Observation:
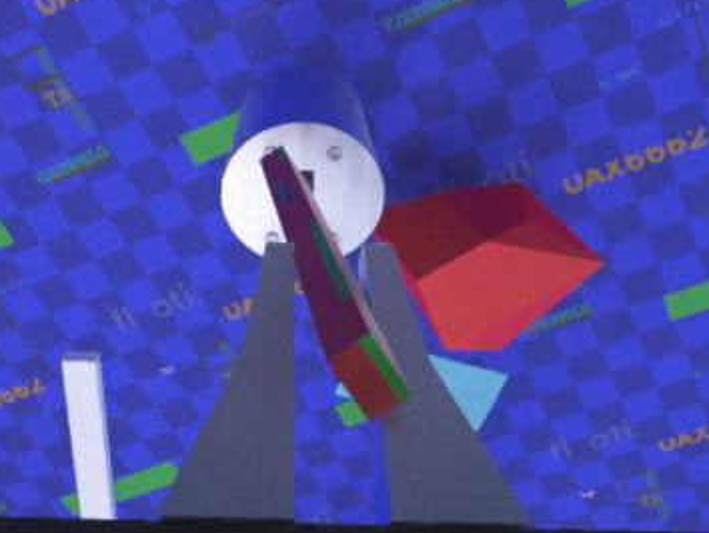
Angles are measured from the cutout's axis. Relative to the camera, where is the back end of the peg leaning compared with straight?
Toward the camera
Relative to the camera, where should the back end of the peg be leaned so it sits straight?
Away from the camera
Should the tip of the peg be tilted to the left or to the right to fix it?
The tip should be tilted to the right.
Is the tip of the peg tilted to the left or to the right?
The tip is tilted to the left.
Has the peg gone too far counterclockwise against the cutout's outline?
Yes
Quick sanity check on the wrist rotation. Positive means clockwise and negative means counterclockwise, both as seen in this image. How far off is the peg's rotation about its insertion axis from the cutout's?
-31°
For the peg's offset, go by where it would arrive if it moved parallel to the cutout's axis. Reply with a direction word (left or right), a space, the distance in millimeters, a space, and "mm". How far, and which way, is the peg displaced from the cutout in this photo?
left 5 mm
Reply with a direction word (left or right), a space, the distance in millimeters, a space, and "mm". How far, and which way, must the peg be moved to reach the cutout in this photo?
right 5 mm
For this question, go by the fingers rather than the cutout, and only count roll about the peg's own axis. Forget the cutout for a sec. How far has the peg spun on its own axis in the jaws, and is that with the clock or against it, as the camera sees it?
32 degrees against the clock
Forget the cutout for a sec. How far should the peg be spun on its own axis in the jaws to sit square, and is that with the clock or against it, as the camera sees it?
32 degrees with the clock
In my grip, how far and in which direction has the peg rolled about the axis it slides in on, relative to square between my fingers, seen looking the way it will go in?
32° counterclockwise
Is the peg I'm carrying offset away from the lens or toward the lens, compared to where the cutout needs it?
It's offset toward the lens.
